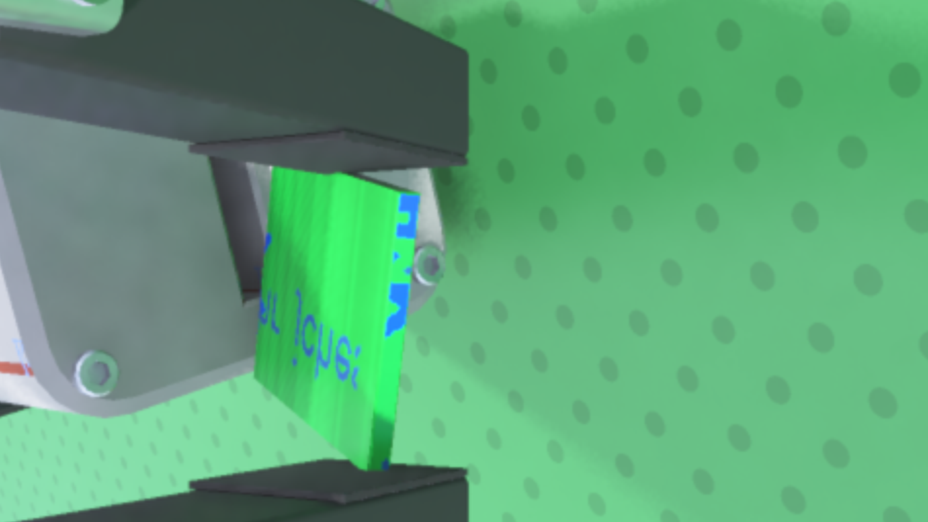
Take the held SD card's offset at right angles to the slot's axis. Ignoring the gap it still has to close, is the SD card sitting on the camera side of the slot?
No
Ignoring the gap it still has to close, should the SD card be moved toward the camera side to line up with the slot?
Yes
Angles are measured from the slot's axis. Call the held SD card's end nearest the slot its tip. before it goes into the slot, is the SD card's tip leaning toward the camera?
no
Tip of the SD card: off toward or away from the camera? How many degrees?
Away, 13°
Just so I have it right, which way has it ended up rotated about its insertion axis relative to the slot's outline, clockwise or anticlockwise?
Clockwise
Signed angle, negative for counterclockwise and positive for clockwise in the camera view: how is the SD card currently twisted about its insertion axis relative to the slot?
16°
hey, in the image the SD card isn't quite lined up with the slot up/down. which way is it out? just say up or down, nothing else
down
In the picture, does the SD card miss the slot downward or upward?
It misses downward in the picture.
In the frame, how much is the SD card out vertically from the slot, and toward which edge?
10 mm, toward the bottom edge
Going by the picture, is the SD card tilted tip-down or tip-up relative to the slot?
tip-up
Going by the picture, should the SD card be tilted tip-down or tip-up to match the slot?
tip-down
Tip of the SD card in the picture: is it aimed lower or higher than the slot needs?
higher
